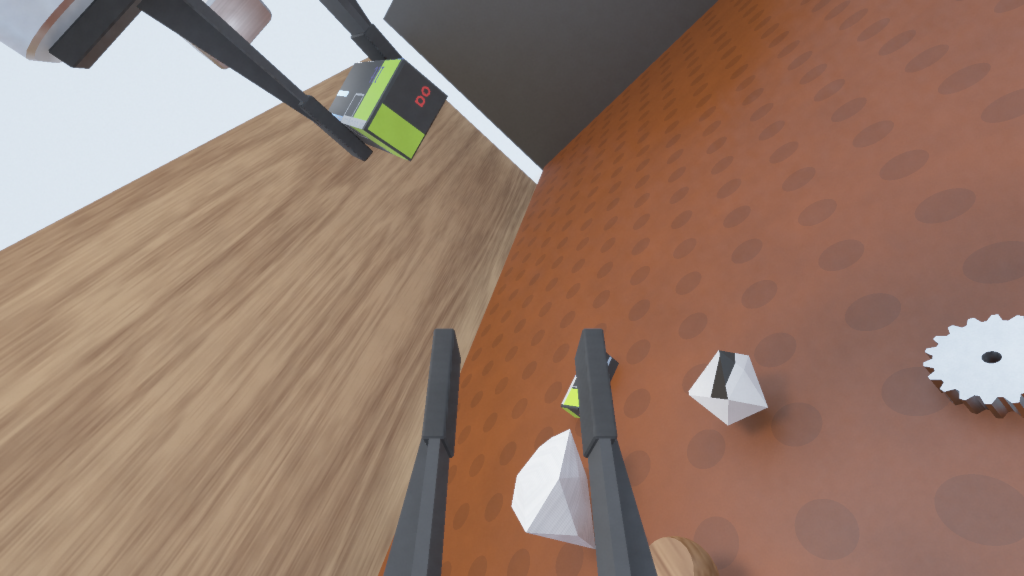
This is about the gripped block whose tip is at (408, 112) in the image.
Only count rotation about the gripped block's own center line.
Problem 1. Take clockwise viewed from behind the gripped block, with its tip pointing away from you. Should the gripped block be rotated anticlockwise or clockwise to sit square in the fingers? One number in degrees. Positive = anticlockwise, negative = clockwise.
+10
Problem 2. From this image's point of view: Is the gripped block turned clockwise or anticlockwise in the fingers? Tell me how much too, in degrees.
10° anticlockwise
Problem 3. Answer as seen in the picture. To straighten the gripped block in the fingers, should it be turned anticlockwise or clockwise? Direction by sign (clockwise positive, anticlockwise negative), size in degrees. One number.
+10
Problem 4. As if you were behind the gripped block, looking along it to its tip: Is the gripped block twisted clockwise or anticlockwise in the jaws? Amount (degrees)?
10° clockwise
